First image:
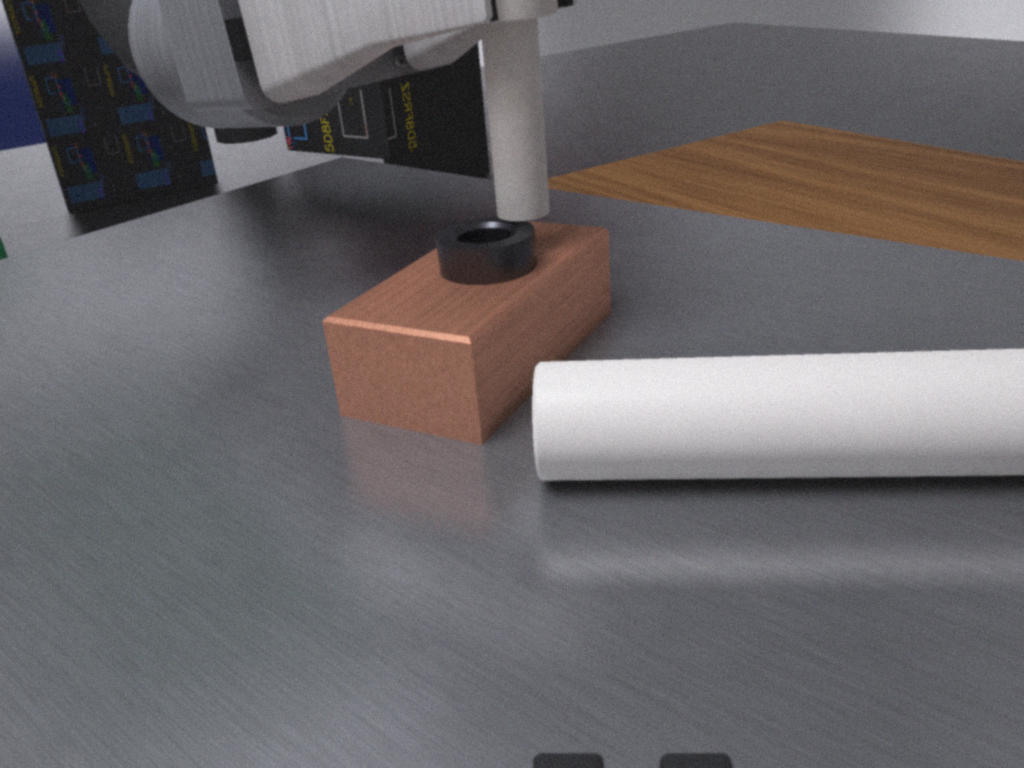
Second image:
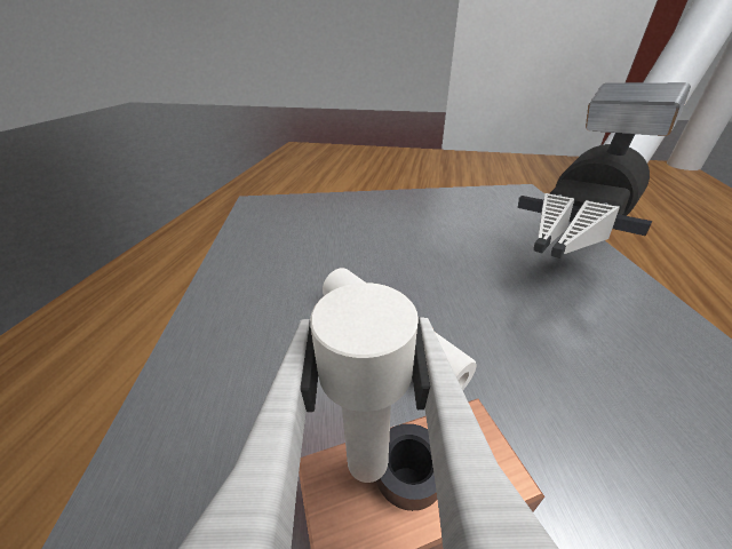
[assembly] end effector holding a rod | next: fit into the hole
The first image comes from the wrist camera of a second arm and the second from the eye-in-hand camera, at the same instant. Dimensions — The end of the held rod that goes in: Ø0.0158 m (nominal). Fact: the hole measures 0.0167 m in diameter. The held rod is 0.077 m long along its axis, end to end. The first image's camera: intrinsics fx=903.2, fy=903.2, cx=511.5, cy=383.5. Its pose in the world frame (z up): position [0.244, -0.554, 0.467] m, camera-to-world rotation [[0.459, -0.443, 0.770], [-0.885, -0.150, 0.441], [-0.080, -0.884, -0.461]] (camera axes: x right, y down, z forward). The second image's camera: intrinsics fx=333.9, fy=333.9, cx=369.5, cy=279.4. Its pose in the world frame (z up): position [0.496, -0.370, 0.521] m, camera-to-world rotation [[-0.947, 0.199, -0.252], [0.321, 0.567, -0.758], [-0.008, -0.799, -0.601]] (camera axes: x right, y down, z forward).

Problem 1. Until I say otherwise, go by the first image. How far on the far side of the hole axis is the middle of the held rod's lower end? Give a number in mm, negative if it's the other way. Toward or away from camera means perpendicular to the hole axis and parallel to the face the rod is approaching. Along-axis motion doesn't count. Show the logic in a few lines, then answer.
The first image: bottom at (523, 212), hole at (484, 232)
The second image: bottom at (367, 460), hole at (411, 458)
Let g be the gap along the axis, d the offset away from the first image's camera, and s the offset to the right in the first image
s ≈ 11.8 mm
In the first image it looks 4.7 mm out along the axis: 0.95 g + 0.31 d - 0.01 s = 4.7
In the second image it looks -4.3 mm out along the axis: 0.43 g - 0.79 d + 0.43 s = -4.3
Solving: g = 1.0 mm, d = 12.4 mm
Answer: 12.4
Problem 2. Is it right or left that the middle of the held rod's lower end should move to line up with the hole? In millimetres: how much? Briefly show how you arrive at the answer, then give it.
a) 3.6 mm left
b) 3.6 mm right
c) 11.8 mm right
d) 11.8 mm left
Bottom at (523, 212), hole at (484, 232)
Gap along the axis ≈ 1.0 mm
Pushed straight in, it lands at (523, 216)
Its miss has a component of 40.0 px right
Scale that way ≈ 3.38 px/mm
Offset = 40.0 / 3.38 = 11.8 mm
Answer: d
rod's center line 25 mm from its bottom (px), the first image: (517, 128)
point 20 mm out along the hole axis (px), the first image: (478, 163)
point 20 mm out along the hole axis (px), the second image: (414, 431)
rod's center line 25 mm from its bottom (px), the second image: (366, 426)
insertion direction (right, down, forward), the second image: [0.01, 0.80, 0.60]
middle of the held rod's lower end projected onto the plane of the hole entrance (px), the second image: (367, 461)
